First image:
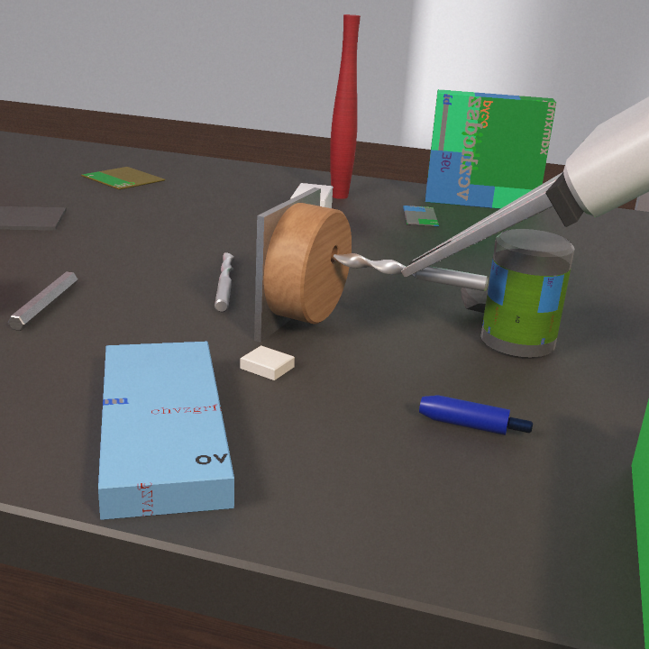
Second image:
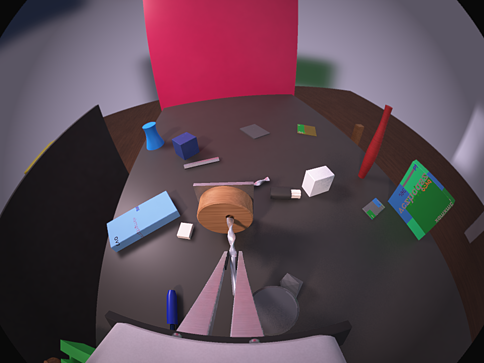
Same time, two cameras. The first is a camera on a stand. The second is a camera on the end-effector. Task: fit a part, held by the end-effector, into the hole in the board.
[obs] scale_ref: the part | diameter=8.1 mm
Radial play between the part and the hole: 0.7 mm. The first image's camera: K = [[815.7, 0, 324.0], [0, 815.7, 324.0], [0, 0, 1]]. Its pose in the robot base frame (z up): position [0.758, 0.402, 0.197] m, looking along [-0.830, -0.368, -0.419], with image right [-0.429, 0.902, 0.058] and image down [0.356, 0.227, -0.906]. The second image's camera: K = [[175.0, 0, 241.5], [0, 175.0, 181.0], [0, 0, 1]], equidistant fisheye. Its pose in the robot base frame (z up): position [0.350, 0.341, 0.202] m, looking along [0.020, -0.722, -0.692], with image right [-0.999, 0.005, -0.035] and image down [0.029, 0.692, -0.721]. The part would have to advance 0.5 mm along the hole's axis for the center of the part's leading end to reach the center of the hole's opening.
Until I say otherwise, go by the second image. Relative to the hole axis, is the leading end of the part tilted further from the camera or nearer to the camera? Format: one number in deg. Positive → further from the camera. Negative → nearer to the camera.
1

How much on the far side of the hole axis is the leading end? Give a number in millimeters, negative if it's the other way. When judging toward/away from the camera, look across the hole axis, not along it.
1.6

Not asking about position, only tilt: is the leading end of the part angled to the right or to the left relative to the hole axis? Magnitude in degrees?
6 degrees left

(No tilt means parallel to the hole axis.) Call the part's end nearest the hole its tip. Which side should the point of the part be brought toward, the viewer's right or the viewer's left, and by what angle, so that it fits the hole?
The viewer's right, 6°
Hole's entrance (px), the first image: (334, 254)
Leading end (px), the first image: (335, 257)
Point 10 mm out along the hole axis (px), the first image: (351, 258)
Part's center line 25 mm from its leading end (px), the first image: (378, 265)
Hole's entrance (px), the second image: (230, 217)
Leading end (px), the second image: (230, 218)
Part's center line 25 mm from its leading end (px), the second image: (231, 238)
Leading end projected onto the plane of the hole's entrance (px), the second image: (230, 218)
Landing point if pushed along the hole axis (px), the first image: (334, 257)

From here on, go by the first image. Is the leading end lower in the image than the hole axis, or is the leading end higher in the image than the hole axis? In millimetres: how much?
1.6 mm lower

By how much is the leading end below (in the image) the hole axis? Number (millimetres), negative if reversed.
1.6
